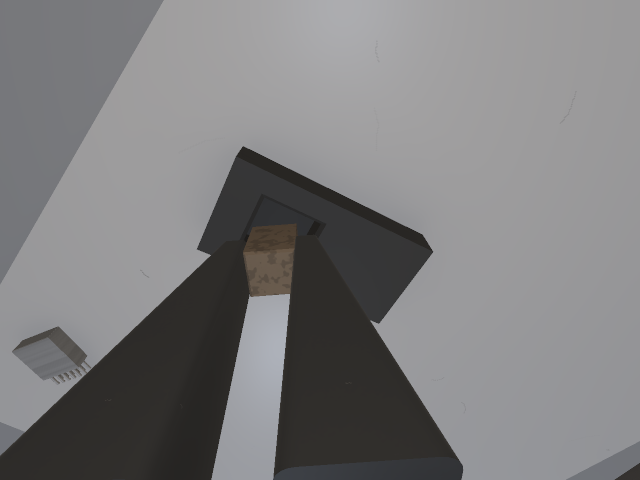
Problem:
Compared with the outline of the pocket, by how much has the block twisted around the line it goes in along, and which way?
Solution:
Anticlockwise, 32°.
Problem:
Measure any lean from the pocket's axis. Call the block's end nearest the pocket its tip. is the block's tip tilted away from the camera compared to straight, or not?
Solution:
yes
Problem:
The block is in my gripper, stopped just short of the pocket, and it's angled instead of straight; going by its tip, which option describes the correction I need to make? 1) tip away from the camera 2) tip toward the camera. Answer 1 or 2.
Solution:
2
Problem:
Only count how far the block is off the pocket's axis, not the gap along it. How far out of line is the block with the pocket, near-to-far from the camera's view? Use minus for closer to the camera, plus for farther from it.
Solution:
+1.6 mm
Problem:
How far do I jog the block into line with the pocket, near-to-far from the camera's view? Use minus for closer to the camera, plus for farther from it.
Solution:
-1.6 mm
